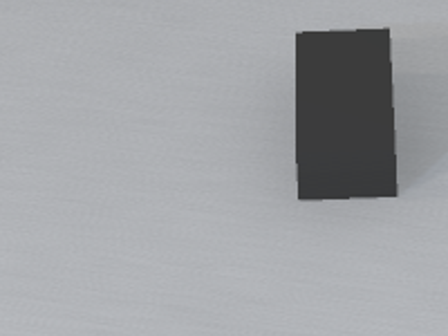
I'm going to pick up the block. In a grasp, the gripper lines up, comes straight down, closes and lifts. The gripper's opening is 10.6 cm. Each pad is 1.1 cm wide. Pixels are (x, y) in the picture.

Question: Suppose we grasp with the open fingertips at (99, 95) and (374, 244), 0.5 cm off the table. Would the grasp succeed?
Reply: No.
